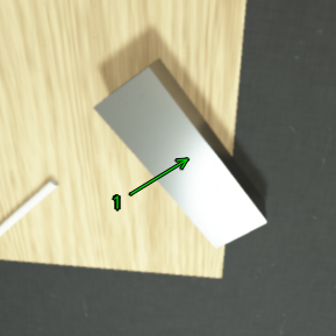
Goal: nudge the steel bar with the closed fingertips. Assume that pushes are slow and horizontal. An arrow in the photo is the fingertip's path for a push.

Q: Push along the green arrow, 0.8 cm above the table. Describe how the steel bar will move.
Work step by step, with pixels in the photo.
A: The push goes from (130, 194) to (187, 159).
In the photo, it goes mostly right.
The center of mass is at (190, 160).
The push's line passes through the center of mass.
Pushing right, through the center of mass, slides it with almost no turn.
Answer: It slides along with almost no turn.
